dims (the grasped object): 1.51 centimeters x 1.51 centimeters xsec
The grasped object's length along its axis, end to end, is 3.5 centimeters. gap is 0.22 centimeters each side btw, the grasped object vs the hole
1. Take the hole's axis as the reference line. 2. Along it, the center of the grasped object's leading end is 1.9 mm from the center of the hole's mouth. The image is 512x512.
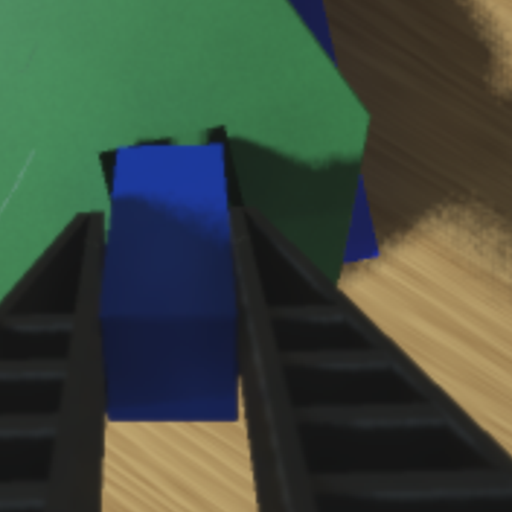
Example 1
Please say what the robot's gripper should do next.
Tilt the grasped object's rear end 13.5 deg to the near side, pivoting on its tip. Twist it 11.1 deg counterclockwise, as seen from its rear end. Shift the grasped object 3 mm to the far side. Then guide it straight in.
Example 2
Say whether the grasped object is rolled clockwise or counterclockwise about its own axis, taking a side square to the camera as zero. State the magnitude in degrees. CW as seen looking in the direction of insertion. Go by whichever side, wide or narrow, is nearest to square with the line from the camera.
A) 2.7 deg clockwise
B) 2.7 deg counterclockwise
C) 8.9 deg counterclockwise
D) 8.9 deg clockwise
B
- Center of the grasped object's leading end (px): (171, 188)
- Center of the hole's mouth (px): (175, 200)
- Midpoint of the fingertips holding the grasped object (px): (168, 263)
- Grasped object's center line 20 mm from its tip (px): (170, 281)
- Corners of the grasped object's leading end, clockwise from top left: (118, 145), (221, 143), (223, 229), (124, 231)
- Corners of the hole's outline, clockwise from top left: (97, 152), (224, 124), (253, 247), (128, 273)
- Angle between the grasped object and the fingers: 7.5 deg
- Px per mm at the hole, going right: 6.6
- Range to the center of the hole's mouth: 13.8 cm
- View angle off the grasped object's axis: 35.0 deg
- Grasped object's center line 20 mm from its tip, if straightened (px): (172, 248)
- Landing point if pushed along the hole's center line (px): (171, 183)
